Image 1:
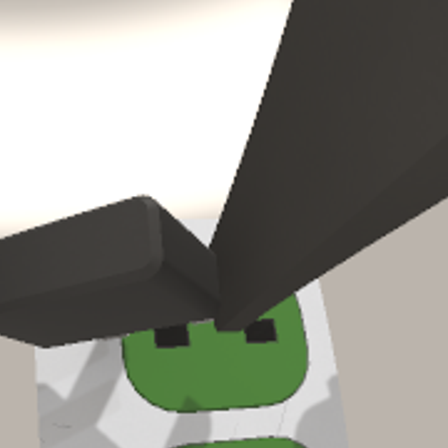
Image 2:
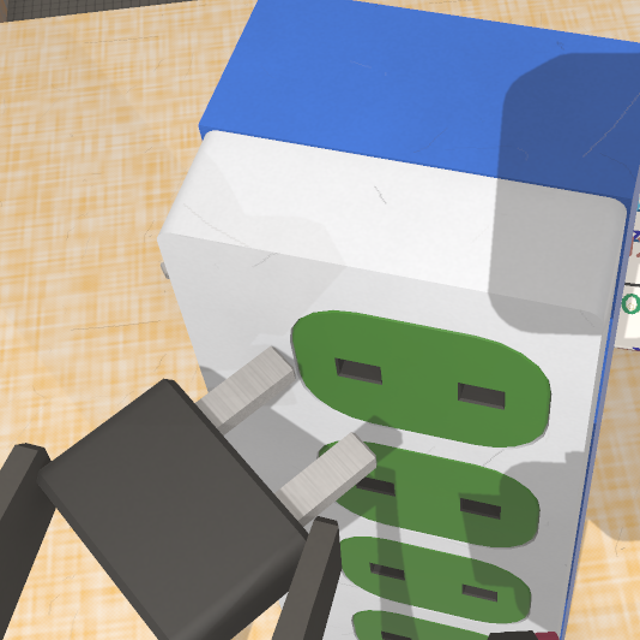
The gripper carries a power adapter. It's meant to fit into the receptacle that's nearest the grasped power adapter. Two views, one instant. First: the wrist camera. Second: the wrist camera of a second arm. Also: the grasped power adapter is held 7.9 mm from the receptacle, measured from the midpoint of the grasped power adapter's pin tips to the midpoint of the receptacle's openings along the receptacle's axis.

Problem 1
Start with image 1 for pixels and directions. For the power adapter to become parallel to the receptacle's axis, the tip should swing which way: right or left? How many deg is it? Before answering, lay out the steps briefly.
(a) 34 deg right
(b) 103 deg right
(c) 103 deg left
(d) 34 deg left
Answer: Tip at (161, 322)
30 mm back along its center line: (89, 286)
If it were straight, that would be at (188, 261)
The difference has a component of 96.2 px left
At about 5.72 px/mm, that's 96.2 / 5.72 = 16.8 mm
Its back end leans asin(16.8 / 30) = 34° that way, so its tip points right
So: d

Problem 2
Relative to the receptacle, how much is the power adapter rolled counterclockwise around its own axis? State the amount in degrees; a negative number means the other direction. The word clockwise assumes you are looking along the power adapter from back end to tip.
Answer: -3

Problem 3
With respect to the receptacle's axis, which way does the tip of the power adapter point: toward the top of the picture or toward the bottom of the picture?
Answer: Up
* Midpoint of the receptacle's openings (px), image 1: (217, 333)
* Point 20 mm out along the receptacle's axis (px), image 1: (240, 300)
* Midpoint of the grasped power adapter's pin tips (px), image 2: (324, 403)
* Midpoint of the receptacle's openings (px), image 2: (419, 383)
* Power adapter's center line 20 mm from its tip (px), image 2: (232, 476)
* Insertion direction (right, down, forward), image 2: [0.25, -0.80, 0.54]
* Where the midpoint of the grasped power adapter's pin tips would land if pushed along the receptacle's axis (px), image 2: (338, 365)
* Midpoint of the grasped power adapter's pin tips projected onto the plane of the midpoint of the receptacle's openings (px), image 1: (155, 334)

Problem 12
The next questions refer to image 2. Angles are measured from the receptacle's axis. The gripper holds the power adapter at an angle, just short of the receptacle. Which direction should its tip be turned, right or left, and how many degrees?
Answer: Left, 33 degrees

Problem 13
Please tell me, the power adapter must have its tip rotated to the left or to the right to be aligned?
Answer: To the left.
